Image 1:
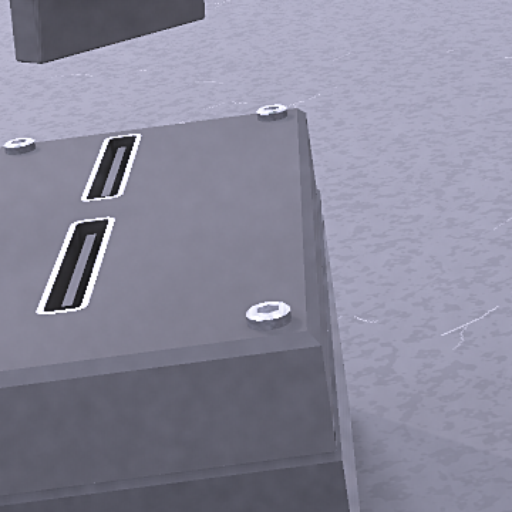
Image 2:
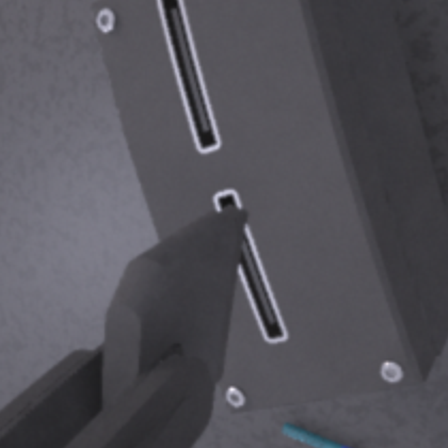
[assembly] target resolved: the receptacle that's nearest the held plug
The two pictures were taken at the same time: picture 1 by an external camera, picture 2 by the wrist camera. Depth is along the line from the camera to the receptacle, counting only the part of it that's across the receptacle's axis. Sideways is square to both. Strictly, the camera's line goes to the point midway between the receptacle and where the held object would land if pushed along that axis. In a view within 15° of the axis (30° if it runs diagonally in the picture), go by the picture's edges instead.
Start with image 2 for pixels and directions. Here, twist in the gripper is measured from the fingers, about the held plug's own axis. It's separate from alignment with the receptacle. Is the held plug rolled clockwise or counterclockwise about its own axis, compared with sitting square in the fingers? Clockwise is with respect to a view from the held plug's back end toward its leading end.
Clockwise
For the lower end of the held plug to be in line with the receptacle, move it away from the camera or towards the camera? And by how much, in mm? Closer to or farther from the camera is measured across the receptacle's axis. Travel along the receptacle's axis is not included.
10.2 mm away
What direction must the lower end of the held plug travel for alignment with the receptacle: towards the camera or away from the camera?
Away
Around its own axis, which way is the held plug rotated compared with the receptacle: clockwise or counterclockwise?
Clockwise
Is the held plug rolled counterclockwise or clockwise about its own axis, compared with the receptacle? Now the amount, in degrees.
31° clockwise
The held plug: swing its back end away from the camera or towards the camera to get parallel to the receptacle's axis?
Away
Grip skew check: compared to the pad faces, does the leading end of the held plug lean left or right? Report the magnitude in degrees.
5° left
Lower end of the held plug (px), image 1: (117, 38)
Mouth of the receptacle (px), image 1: (78, 262)
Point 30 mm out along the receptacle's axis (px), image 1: (30, 30)
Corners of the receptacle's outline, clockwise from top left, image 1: (76, 223), (109, 218), (80, 308), (42, 313)
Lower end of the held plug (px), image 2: (224, 294)
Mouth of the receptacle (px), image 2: (250, 268)
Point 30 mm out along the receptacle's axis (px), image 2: (183, 327)
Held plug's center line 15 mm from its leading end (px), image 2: (190, 326)
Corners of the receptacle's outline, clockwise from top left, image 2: (216, 197), (233, 192), (285, 336), (268, 340)
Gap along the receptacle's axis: 27.0 mm
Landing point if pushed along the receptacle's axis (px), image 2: (281, 244)
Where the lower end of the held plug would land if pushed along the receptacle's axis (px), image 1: (154, 243)
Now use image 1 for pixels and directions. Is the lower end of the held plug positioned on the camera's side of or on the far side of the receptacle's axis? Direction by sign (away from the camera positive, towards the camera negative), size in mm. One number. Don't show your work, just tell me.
1.9
